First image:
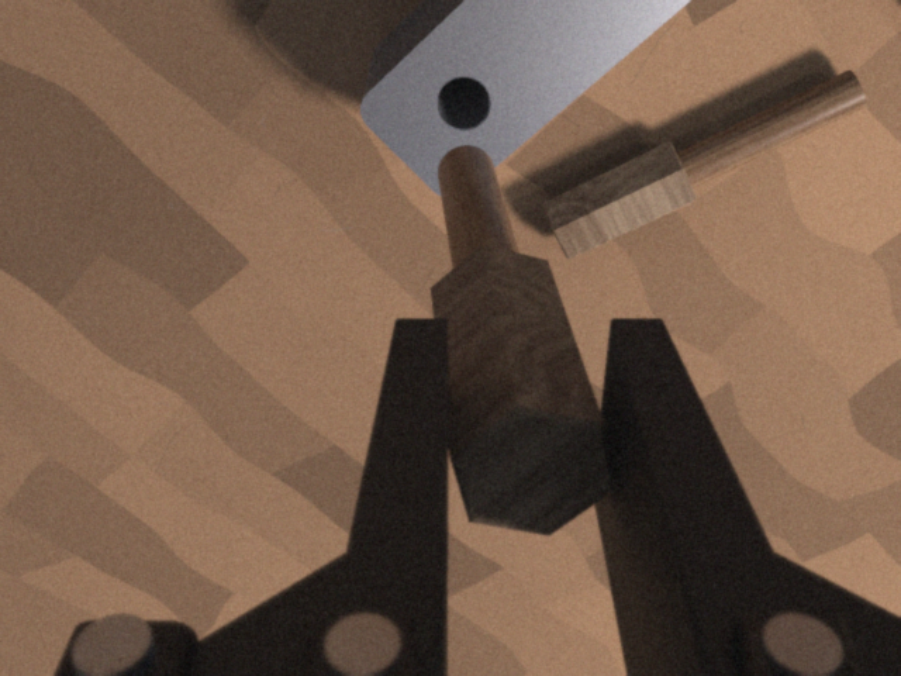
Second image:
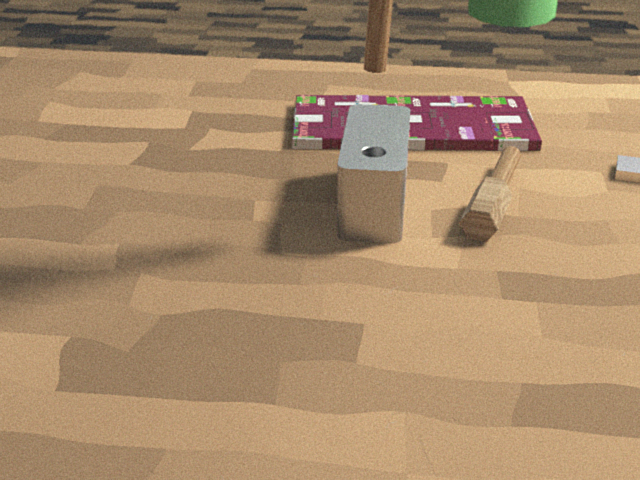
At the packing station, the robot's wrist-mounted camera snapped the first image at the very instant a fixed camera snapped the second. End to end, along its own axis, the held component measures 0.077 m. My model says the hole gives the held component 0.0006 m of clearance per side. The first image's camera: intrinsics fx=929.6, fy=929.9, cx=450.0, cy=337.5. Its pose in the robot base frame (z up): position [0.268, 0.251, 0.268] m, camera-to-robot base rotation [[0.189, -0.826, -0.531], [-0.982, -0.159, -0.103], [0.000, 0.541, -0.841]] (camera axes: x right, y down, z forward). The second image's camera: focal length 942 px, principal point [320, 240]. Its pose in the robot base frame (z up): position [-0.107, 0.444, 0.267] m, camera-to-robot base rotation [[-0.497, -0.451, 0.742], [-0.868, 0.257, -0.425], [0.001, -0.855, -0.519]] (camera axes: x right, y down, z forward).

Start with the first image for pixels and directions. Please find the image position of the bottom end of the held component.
[466, 172]
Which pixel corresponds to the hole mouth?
[463, 104]
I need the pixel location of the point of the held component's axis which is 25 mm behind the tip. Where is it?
[481, 239]
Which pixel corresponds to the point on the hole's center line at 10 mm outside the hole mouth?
[463, 121]
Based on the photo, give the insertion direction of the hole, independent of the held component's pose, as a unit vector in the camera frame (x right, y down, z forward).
[0.00, -0.54, 0.84]
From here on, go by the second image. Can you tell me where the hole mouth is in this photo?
[373, 151]
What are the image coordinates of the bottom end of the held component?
[374, 69]
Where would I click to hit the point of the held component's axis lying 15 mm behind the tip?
[377, 34]
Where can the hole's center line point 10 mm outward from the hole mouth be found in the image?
[374, 131]
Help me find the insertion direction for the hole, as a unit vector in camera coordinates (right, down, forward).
[0.00, 0.85, 0.52]
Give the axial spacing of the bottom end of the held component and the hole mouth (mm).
38
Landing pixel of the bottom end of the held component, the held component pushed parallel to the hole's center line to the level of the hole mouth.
[372, 151]
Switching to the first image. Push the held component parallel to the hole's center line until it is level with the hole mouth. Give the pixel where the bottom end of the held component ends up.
[463, 98]
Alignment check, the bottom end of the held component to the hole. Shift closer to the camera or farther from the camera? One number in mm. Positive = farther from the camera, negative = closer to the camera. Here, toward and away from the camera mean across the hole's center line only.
1
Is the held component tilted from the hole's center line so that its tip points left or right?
left
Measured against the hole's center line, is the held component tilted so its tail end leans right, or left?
right
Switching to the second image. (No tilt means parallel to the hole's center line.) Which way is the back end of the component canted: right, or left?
It's canted right.
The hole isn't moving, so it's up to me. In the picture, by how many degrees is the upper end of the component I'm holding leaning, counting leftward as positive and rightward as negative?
-3°
